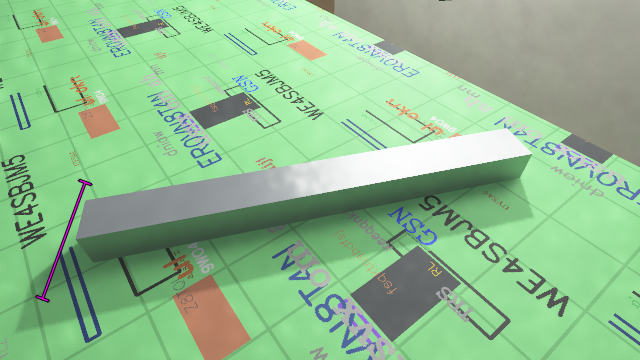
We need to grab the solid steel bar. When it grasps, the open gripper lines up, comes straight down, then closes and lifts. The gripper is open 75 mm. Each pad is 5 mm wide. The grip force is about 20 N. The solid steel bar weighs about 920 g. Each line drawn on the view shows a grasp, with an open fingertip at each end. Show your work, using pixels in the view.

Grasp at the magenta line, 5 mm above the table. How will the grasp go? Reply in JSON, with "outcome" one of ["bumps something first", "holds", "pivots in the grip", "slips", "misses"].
Open fingertips: [85, 182] and [42, 298]
Way in: clear.
Between the pads: nothing. They close 11 mm to the side of it.
Answer: {"outcome": "misses"}
